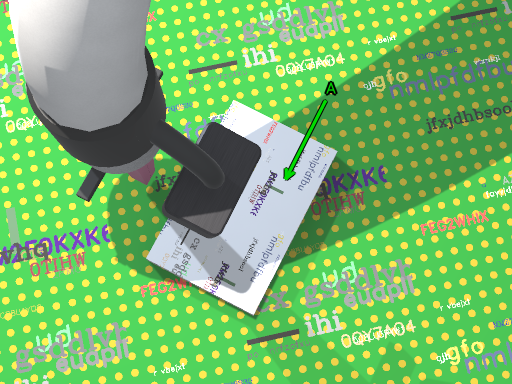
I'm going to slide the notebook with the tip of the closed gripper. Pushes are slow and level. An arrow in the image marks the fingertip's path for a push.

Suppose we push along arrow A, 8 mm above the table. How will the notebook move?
It slides, and turns clockwise by about 5° (seen from above).
